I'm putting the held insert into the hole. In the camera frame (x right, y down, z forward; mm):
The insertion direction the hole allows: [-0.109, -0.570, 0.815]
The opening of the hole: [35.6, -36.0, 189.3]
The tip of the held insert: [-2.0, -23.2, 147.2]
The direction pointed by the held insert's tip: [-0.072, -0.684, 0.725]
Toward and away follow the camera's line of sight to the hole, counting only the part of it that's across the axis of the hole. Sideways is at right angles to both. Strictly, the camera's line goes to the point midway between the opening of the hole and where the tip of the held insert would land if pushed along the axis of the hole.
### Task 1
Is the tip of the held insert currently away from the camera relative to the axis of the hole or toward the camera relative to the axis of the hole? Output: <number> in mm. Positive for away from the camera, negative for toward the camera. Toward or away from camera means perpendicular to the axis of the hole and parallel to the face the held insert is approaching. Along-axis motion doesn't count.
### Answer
-30
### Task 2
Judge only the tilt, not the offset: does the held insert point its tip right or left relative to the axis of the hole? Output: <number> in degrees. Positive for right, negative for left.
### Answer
5
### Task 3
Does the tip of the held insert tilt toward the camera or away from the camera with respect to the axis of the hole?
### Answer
toward
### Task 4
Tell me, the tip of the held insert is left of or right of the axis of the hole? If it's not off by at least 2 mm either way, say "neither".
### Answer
left
